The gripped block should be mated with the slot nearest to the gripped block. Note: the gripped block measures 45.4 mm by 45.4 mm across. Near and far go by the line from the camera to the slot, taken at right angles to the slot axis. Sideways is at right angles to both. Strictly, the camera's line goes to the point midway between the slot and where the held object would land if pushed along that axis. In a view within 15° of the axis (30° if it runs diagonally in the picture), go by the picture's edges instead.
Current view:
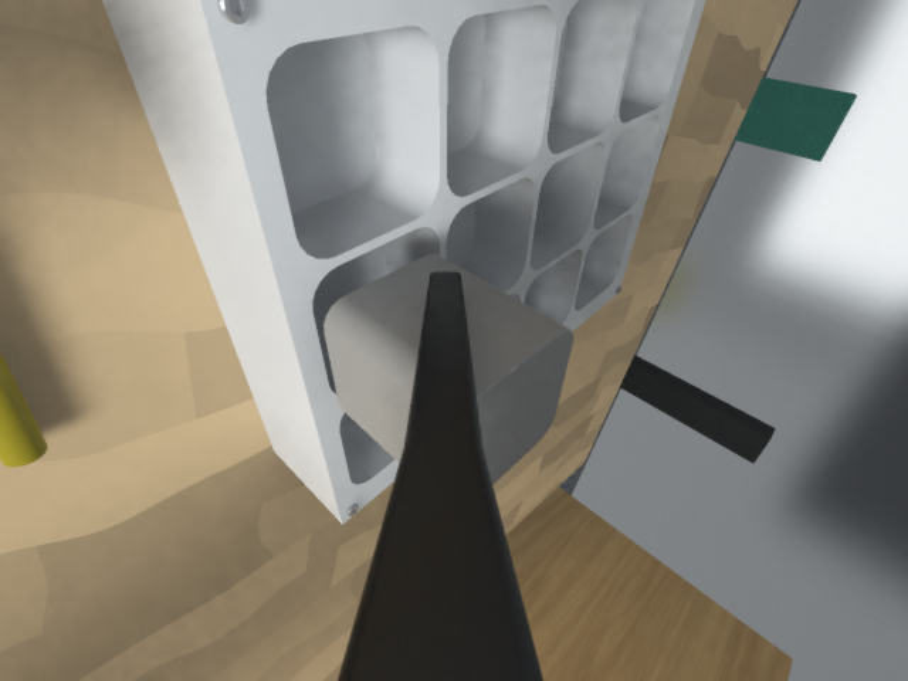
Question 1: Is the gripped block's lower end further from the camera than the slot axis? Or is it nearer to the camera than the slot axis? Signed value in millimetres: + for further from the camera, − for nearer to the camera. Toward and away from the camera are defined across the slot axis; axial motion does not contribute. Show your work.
Leading end at (391,334), slot at (385,313)
Gap along the axis ≈ 7.2 mm
Pushed straight in, it lands at (376,324)
Its miss has a component of 1.6 px nearer to the camera
Scale that way ≈ 1.96 px/mm
Offset = 1.6 / 1.96 = 0.8 mm
So: -0.8
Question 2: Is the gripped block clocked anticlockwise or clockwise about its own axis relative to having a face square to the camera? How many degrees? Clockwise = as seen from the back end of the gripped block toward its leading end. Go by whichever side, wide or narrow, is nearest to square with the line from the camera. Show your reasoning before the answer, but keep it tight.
Across its leading end, its midline runs from (331,369) to (443,304)
Square to the camera, that would run from (348,392) to (434,277)
So it's rolled about 35° clockwise
So: Clockwise, 35°
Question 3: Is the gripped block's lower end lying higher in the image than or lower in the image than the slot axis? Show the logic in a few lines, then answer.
Leading end at (391,334), slot at (385,313)
Gap along the axis ≈ 7.2 mm
Pushed straight in, it lands at (376,324)
Its miss has a component of 13.7 px toward the bottom of the picture
Scale that way ≈ 3.09 px/mm
Offset = 13.7 / 3.09 = 4.4 mm
So: Lower
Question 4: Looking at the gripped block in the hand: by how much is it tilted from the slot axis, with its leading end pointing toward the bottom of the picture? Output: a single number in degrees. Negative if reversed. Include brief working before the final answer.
Leading end at (391,334)
30 mm back along its center line: (459,384)
If it were straight, that would be at (461,382)
The difference has a component of 2.4 px toward the bottom of the picture
At about 3.53 px/mm, that's 2.4 / 3.53 = 0.7 mm
Its back end leans asin(0.7 / 30) = 1° that way, so its leading end points toward the top of the picture
So: -1
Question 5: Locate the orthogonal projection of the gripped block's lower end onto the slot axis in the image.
(400,323)
